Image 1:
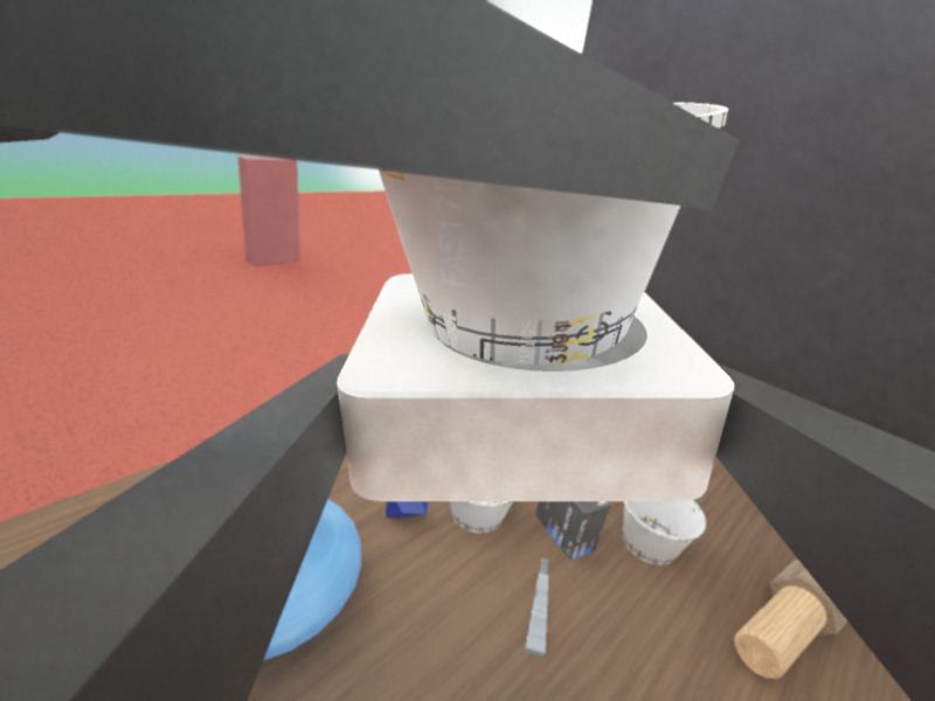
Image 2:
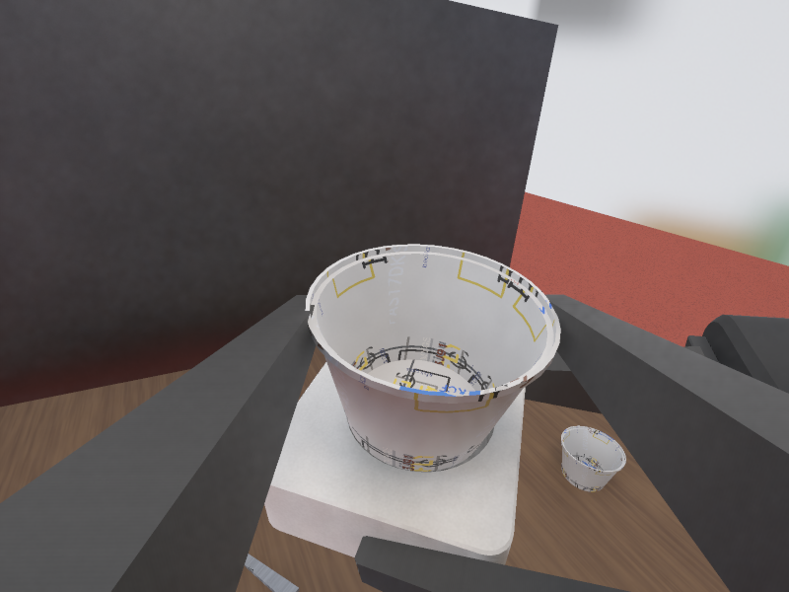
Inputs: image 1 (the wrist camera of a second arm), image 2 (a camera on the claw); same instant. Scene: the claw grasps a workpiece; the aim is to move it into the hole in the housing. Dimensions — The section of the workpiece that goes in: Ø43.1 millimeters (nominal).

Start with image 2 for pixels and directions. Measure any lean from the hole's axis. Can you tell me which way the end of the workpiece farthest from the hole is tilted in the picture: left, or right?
Right
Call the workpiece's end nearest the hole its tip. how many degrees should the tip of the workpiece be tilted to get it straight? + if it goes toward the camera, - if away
+2°
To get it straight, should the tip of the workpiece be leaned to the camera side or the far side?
Lean it 2° to the camera side.
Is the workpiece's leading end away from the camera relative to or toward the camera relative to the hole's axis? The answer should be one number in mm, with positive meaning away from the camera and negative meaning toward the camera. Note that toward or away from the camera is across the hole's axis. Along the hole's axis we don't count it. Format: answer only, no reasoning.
-2.1
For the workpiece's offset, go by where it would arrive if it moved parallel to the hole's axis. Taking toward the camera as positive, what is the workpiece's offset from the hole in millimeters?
2.1 mm
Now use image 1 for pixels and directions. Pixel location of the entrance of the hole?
(536, 322)
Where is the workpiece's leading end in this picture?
(526, 314)
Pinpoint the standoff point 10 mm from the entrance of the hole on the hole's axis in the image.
(539, 278)
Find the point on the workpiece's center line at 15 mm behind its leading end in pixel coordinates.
(528, 247)
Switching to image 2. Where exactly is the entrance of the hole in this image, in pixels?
(420, 407)
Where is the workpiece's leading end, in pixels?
(417, 407)
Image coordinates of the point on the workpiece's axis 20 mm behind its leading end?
(423, 360)
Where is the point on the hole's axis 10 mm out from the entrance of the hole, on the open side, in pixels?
(421, 383)
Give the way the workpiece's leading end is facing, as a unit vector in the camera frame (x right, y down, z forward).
[-0.06, 0.82, 0.57]
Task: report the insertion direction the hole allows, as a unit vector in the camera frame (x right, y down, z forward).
[-0.01, 0.85, 0.53]
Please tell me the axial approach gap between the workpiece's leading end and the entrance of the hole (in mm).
1.7
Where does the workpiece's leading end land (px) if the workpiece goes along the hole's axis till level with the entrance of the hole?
(416, 411)
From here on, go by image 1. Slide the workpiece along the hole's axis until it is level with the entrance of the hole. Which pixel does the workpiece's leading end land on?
(526, 321)
